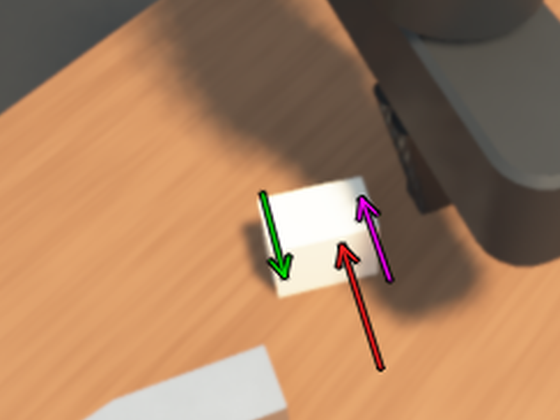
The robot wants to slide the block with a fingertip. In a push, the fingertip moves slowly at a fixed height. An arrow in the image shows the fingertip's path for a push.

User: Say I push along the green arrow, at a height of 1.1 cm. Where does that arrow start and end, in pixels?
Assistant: From (262, 193) to (284, 276)

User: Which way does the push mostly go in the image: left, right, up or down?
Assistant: down

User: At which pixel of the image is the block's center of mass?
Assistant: (319, 237)

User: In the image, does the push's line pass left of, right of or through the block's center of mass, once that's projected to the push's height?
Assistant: Left of it

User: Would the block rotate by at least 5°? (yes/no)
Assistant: yes
